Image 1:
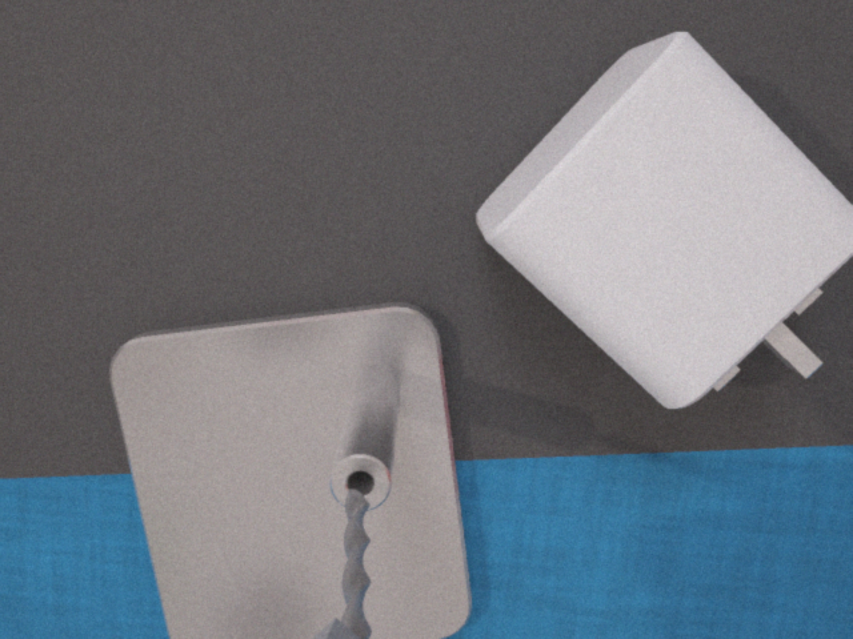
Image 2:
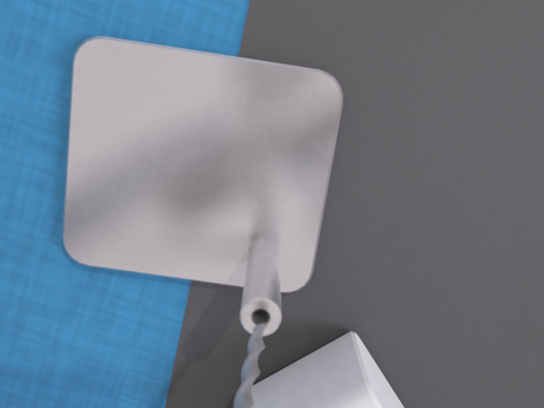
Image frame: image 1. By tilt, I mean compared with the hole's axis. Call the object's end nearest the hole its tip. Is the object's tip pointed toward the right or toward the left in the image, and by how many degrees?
Toward the left, 5°
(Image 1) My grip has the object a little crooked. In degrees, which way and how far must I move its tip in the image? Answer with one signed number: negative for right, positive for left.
-5°
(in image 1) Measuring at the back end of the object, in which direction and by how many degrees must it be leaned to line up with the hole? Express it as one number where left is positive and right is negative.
+5°
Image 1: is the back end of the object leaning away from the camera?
yes
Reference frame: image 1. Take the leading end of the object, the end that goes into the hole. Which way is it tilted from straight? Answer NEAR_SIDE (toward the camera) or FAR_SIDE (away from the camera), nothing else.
NEAR_SIDE
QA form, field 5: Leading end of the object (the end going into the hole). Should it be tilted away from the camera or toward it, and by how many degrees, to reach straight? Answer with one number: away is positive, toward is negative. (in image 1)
3°
